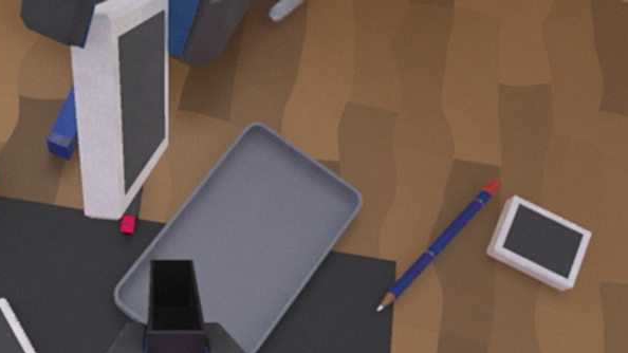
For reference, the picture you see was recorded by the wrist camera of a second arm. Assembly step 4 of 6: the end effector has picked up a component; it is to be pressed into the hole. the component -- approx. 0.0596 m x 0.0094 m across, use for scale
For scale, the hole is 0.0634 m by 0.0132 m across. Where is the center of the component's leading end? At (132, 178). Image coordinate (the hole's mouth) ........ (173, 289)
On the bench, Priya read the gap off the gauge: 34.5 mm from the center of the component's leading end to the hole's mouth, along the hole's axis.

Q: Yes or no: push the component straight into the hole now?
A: No. Tilt the component's rear end 11 deg to the far side, pivoting on its leading end. Roll it 13 deg counterclockwise, as seen from its rear end. Shift the component 12.6 mm right and 1.6 mm to the near side. Then push it straight in.
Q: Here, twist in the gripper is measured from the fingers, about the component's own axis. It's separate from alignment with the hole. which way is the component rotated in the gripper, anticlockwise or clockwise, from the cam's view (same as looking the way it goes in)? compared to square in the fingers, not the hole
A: anticlockwise
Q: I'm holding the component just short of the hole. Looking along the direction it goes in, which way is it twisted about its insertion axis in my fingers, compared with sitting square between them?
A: Counterclockwise
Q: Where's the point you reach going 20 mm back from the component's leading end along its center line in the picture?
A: (129, 110)
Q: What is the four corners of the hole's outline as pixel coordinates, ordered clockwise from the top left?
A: (153, 260), (189, 260), (201, 330), (151, 330)
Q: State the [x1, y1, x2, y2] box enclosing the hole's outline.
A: [151, 260, 201, 330]
